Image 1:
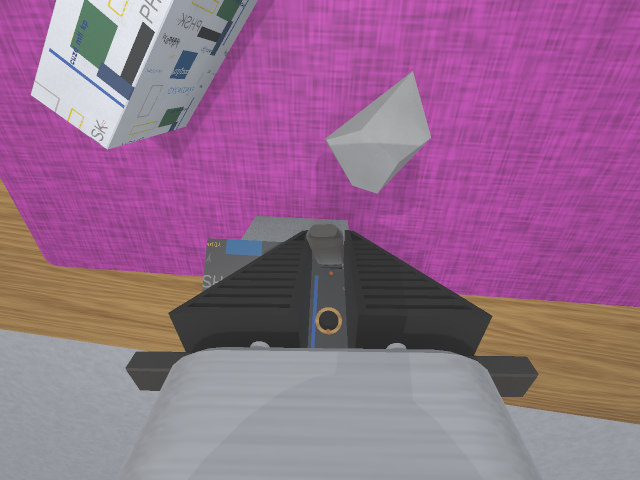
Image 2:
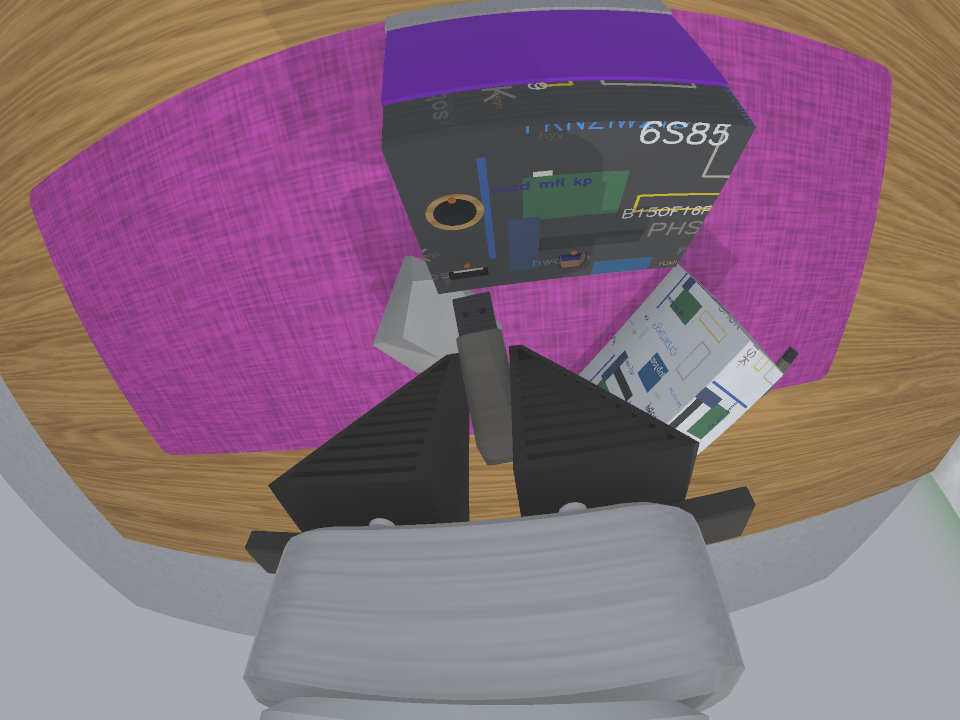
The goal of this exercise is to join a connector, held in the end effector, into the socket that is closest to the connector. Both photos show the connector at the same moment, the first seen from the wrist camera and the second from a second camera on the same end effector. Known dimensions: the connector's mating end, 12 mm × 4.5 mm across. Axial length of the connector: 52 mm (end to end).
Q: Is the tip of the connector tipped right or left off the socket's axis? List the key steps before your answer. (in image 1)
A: Tip at (331,263)
50 mm back along its center line: (323,232)
If it were straight, that would be at (331,260)
The difference has a component of 7.1 px left
At about 2.62 px/mm, that's 7.1 / 2.62 = 2.7 mm
Its back end leans asin(2.7 / 50) = 3° that way, so its tip points right
Answer: Right
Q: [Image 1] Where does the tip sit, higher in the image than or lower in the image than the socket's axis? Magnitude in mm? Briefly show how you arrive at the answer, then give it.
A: Tip at (331,263), socket at (331,263)
Gap along the axis ≈ 8.5 mm
Pushed straight in, it lands at (331,263)
Its miss has a component of 0.0 px up in the image
Scale that way ≈ 1.72 px/mm
Offset = 0.0 / 1.72 = 0.0 mm
Answer: 0.0 mm
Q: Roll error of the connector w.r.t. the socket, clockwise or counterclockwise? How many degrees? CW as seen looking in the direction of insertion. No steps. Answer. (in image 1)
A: Counterclockwise, 3°
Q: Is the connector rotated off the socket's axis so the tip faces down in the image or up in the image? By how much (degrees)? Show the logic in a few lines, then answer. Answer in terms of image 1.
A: Tip at (331,263)
50 mm back along its center line: (323,232)
If it were straight, that would be at (331,260)
The difference has a component of 27.8 px up in the image
At about 2.61 px/mm, that's 27.8 / 2.61 = 10.7 mm
Its back end leans asin(10.7 / 50) = 12° that way, so its tip points down in the image
Answer: Down, 12°
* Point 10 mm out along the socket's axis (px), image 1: (331,263)
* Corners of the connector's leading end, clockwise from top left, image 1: (320,259), (342,259), (342,267), (320,267)
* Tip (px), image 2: (471,296)
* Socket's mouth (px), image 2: (468,273)
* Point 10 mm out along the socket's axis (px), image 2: (472,300)
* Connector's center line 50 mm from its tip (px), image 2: (502,454)
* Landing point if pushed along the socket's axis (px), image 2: (468,273)
